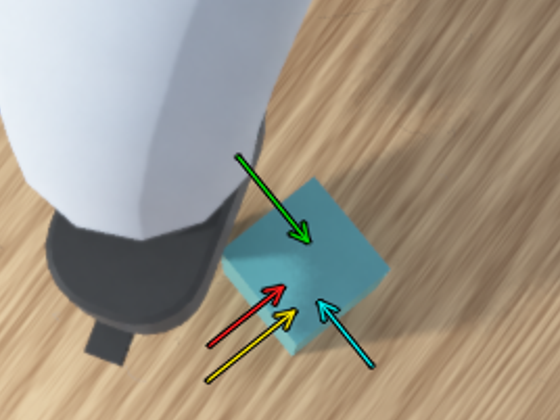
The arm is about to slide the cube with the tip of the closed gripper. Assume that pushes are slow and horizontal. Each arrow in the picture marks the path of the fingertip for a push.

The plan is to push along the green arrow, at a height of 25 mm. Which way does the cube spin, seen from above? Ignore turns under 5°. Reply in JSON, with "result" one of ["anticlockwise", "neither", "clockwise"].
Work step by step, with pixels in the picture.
The push goes from (238, 156) to (307, 241).
In the picture, it goes mostly down.
The center of mass is at (302, 270).
The push's line passes right of the center of mass.
Pushing down, right of the center of mass, turns it clockwise.
Answer: {"result": "clockwise"}
